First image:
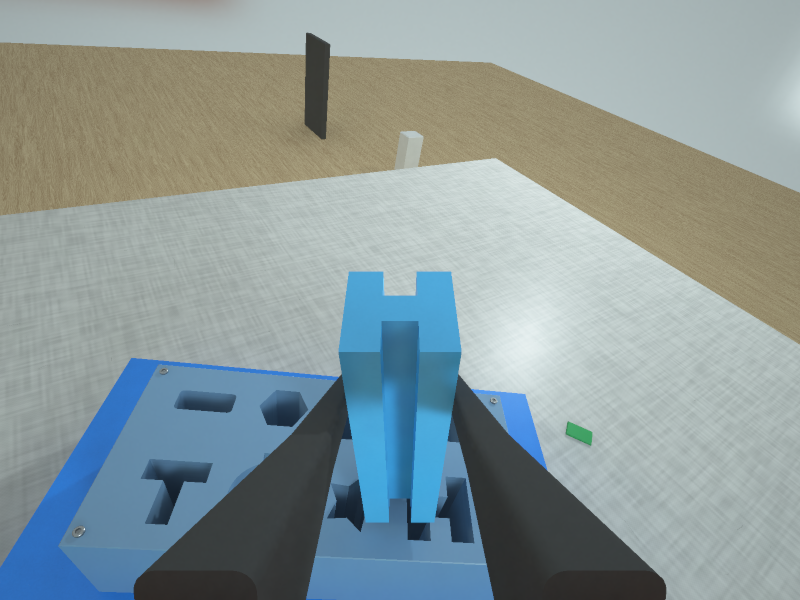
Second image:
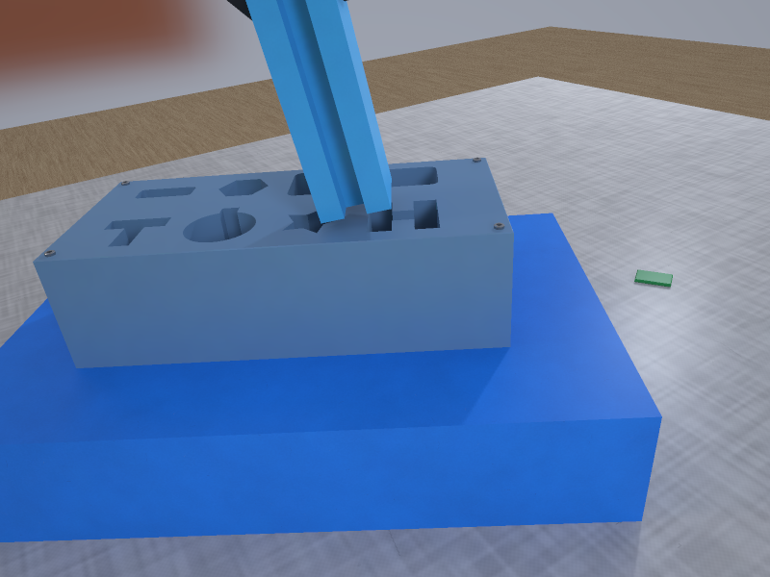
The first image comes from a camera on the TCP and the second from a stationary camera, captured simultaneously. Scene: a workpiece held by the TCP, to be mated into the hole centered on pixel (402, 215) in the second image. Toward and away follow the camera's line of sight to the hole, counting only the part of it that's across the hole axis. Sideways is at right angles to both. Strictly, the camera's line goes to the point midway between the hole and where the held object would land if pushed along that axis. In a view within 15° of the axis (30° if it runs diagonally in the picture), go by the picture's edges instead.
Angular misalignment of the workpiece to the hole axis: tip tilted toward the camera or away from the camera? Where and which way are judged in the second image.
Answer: away
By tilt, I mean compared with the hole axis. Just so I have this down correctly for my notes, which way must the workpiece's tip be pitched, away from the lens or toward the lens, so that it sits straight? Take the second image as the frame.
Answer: Toward
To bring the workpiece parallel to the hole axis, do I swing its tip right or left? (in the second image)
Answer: left
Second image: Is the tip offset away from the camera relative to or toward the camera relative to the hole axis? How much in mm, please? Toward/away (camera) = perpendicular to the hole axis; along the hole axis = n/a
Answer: away, 6.4 mm
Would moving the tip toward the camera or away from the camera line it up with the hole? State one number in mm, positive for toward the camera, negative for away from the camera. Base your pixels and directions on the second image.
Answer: 6.4
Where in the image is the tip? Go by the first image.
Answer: [400, 487]
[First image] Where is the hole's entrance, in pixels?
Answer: [438, 506]
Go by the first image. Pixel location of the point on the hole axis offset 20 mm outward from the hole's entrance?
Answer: [447, 488]
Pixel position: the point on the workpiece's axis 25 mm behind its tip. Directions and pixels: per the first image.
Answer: [400, 465]
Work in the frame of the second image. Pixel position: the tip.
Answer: [357, 200]
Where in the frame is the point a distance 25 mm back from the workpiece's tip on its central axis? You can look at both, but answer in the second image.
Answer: [343, 150]
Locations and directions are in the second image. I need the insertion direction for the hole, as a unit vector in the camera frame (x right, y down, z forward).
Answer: [0.08, 0.86, 0.50]
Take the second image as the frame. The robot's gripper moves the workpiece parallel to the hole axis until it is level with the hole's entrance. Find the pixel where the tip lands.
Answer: [359, 213]
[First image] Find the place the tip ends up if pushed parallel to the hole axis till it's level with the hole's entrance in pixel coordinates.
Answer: [397, 494]
